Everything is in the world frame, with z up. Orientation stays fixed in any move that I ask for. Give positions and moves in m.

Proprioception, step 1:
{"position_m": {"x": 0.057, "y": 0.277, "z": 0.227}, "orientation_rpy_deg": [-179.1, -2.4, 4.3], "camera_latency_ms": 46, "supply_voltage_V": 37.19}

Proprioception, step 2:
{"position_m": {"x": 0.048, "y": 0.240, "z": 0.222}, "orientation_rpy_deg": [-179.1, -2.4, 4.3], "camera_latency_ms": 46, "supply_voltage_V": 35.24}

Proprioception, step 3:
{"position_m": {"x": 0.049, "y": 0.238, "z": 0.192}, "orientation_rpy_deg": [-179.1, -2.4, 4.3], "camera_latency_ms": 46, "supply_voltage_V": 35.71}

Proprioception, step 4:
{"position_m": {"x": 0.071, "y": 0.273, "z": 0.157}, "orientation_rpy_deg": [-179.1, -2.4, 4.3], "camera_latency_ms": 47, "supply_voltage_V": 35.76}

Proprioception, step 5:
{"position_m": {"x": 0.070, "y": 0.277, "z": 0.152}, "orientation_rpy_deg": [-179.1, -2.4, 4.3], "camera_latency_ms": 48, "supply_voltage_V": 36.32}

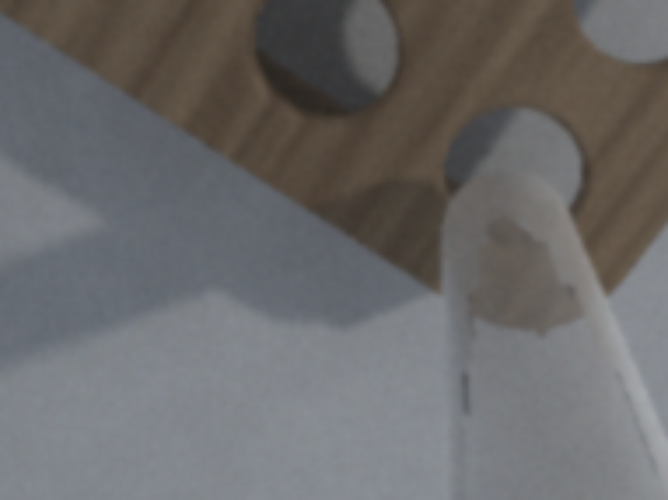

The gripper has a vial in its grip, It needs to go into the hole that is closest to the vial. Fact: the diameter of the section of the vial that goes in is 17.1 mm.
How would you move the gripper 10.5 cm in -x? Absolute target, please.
{"x": -0.035, "y": 0.277, "z": 0.152}
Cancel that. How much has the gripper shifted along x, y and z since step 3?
{"x": 0.021, "y": 0.039, "z": -0.040}
